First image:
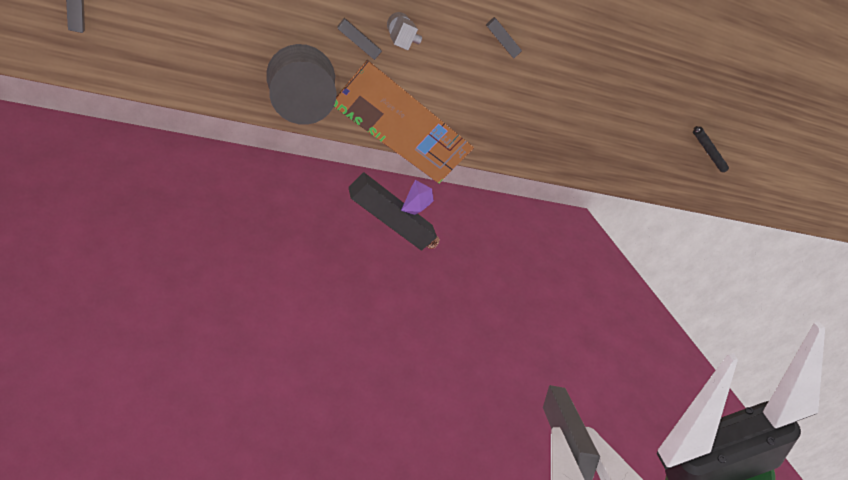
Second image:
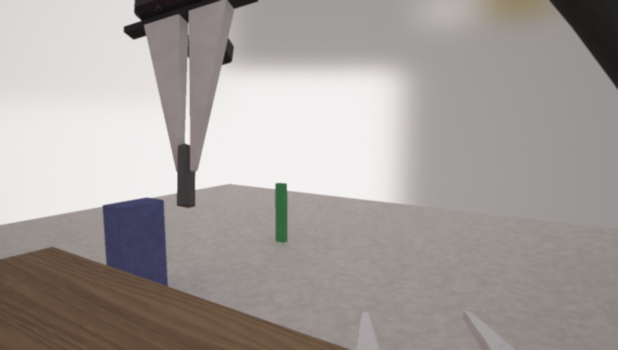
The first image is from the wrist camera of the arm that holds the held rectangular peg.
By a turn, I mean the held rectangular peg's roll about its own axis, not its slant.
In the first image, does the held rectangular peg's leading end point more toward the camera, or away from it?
Away

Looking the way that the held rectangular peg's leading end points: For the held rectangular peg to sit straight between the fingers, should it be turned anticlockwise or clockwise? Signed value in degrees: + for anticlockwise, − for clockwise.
11.5
